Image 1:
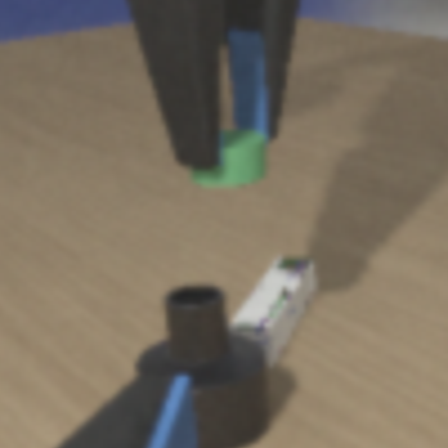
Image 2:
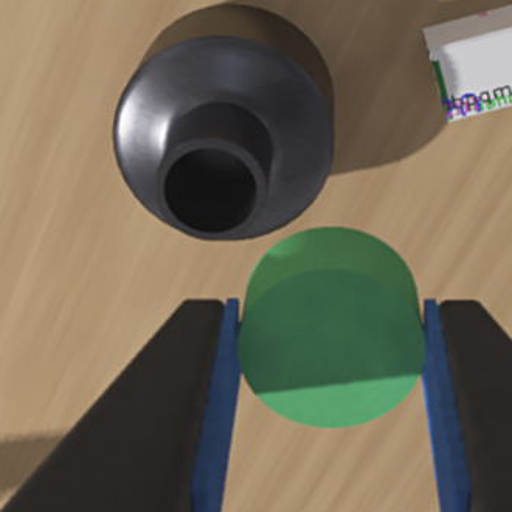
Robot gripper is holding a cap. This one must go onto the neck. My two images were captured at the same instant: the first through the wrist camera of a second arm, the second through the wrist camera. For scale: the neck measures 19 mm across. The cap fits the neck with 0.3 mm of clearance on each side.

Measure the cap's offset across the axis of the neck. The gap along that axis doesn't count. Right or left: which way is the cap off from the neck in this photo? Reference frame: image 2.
It's off to the right.
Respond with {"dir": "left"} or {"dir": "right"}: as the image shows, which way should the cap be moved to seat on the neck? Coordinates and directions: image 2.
{"dir": "left"}
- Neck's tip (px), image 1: (194, 295)
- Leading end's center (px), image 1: (229, 176)
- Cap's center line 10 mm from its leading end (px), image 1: (227, 144)
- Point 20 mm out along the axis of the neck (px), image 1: (188, 232)
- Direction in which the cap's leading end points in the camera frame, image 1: [0.01, 0.95, 0.32]
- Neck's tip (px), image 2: (210, 191)
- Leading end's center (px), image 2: (331, 302)
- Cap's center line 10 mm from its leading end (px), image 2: (331, 343)
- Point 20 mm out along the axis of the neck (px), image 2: (194, 248)
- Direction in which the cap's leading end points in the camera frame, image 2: [0.00, -0.38, 0.93]
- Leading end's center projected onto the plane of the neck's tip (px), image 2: (331, 202)
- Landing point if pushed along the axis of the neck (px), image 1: (236, 273)
